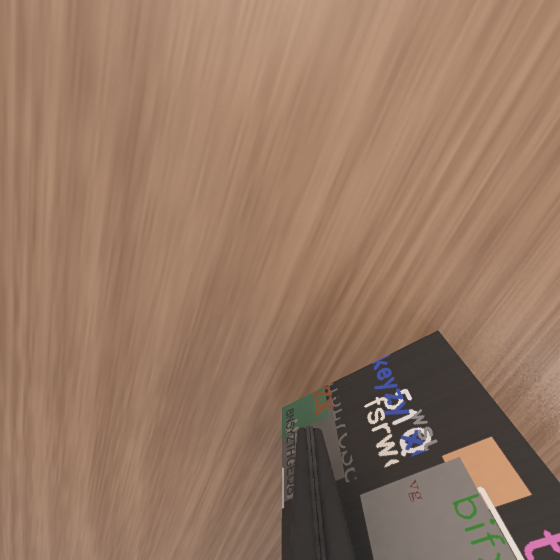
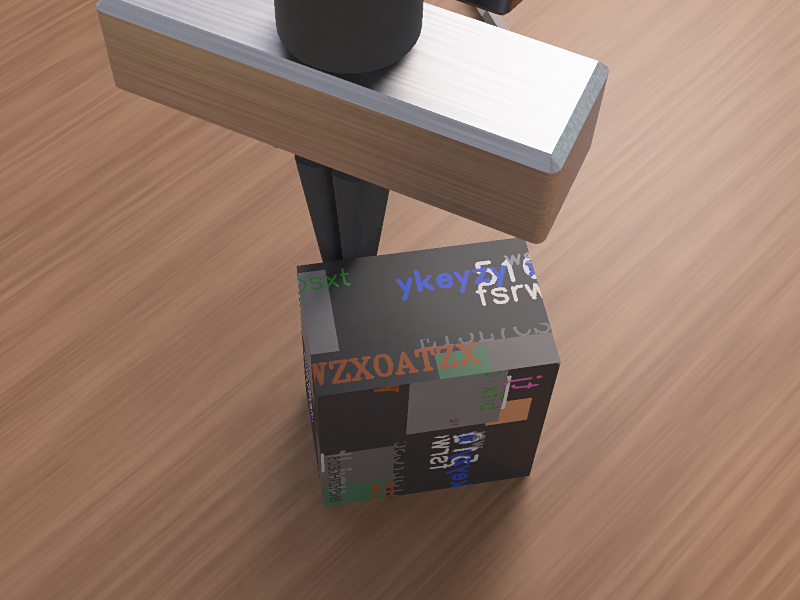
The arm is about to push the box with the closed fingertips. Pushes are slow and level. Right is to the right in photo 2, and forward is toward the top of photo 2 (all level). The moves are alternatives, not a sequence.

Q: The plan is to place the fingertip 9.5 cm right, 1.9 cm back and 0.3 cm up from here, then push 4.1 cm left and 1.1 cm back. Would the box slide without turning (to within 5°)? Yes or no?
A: Yes

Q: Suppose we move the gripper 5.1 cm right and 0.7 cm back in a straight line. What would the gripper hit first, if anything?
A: The box

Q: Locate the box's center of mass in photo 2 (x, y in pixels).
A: [420, 377]
